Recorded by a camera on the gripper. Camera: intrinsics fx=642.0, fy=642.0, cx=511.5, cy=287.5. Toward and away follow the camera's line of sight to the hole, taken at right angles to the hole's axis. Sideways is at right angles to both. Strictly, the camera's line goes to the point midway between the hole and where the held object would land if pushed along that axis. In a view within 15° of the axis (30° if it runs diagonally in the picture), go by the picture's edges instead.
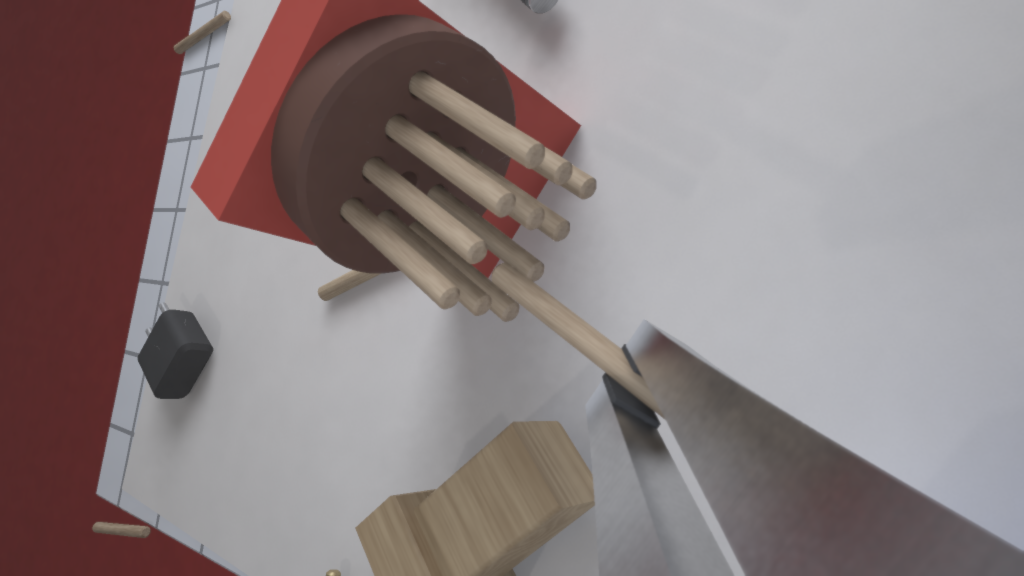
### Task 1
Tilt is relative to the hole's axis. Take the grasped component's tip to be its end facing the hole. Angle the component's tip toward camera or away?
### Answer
away
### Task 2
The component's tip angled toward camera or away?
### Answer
toward
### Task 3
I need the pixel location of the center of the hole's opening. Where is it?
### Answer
(408, 183)
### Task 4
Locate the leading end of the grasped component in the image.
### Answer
(498, 271)
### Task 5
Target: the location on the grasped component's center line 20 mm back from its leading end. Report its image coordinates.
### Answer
(556, 316)
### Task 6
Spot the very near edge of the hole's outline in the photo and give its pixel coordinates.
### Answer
(400, 177)
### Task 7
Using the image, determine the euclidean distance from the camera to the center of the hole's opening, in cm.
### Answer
18.9 cm
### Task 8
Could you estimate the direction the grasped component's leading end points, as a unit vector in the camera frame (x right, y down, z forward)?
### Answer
[-0.69, -0.54, 0.49]
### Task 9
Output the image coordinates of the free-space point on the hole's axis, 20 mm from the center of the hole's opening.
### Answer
(449, 216)
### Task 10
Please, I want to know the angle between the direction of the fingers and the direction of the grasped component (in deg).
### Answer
53
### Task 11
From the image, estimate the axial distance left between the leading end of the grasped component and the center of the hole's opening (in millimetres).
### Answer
44.5
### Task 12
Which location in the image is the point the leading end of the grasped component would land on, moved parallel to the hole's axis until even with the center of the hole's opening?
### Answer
(399, 190)
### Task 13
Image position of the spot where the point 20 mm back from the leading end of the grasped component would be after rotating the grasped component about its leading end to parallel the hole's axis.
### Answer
(553, 315)
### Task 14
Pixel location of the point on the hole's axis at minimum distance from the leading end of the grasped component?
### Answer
(507, 262)
